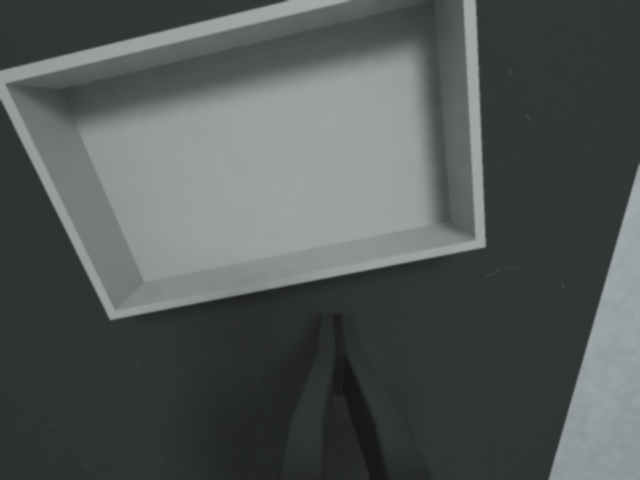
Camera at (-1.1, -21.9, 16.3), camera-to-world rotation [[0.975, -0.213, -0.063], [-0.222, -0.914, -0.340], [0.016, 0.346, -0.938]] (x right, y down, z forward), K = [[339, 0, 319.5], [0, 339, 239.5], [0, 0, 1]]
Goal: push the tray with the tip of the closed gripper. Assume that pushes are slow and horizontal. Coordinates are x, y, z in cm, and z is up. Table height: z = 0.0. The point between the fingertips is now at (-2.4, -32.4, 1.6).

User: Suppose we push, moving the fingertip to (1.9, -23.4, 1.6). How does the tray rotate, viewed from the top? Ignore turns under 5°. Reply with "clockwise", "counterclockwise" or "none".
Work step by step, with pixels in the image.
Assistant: The push goes from (335, 332) to (391, 136).
In the image, it goes mostly up.
The center of mass is at (268, 161).
The push's line passes right of the center of mass.
Pushing up, right of the center of mass, turns it counterclockwise.
Answer: counterclockwise
